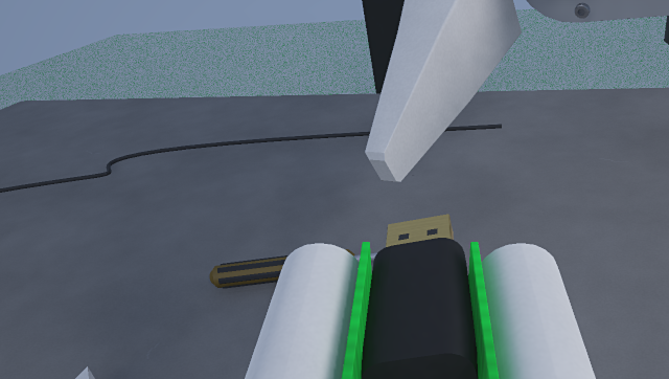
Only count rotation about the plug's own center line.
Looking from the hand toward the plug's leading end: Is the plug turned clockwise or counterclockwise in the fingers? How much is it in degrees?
11° counterclockwise

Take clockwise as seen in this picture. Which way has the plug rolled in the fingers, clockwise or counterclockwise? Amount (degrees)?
11° counterclockwise

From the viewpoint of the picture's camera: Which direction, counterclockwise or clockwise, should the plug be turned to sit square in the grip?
clockwise

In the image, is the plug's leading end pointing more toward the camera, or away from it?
away
